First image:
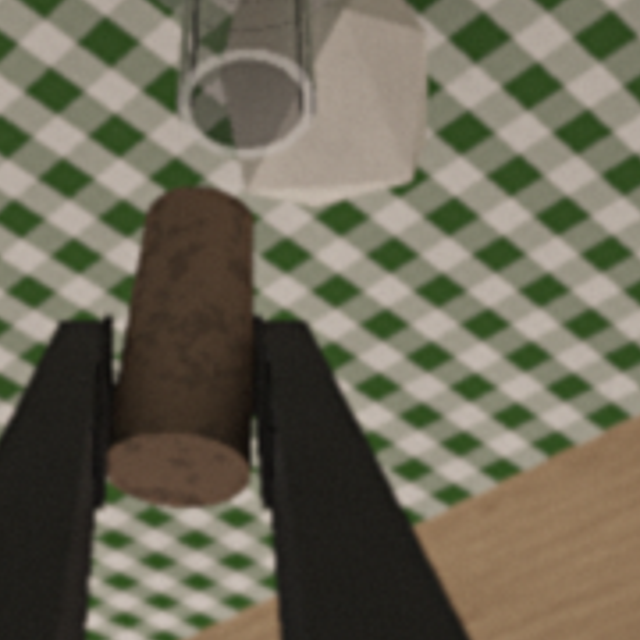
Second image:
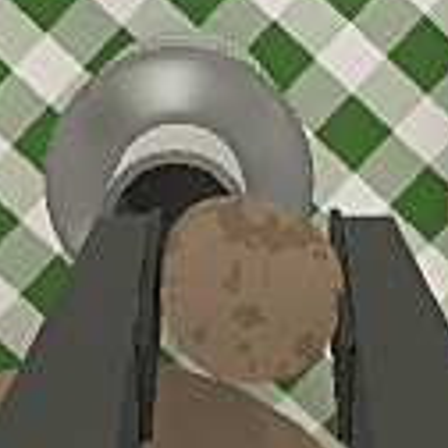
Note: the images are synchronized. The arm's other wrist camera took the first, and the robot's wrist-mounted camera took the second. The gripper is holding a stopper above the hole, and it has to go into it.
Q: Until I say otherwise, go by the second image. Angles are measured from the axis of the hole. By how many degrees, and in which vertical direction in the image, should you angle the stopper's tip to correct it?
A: 5° up
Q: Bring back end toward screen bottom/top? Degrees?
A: Toward screen bottom, 5°
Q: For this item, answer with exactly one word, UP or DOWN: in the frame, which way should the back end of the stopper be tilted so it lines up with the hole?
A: DOWN
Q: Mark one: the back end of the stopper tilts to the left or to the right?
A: right
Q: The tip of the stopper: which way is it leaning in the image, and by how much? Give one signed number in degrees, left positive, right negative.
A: 3°
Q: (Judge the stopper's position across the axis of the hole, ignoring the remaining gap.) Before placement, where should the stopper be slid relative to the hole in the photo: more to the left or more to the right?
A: It should be slid more to the left.
